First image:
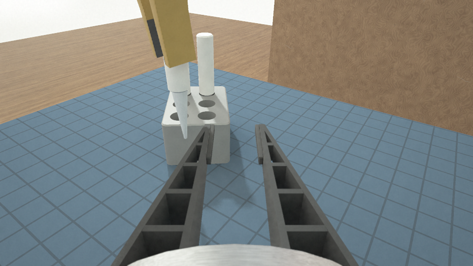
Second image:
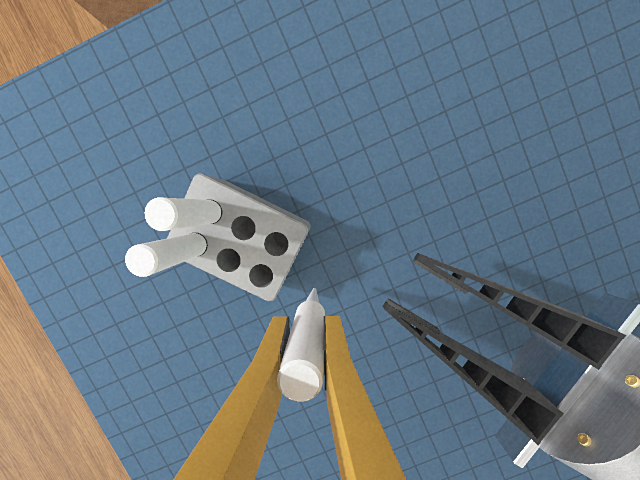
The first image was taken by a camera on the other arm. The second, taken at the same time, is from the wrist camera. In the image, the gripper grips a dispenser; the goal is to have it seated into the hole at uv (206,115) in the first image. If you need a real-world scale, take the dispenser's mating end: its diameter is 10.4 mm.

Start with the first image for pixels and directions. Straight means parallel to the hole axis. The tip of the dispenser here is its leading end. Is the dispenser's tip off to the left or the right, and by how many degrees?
The right, 2°
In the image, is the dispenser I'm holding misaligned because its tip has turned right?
Yes
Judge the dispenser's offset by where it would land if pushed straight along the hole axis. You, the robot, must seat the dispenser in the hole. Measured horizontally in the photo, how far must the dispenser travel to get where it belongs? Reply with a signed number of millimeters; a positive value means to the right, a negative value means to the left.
+17 mm
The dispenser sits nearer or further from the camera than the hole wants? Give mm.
Nearer, 32 mm.
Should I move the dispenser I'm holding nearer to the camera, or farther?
I should move it farther.
